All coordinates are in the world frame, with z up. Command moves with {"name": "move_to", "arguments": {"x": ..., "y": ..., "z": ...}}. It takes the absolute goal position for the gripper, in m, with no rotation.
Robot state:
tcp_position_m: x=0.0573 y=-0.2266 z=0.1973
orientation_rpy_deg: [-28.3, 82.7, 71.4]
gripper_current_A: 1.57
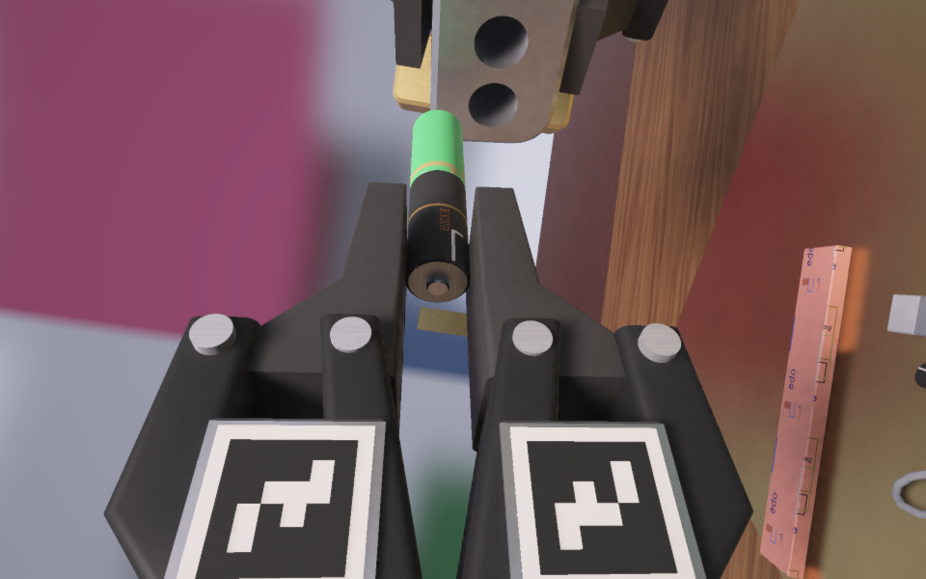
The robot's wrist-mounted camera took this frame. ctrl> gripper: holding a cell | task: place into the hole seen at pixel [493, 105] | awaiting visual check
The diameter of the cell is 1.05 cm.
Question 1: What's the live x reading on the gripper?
0.0573
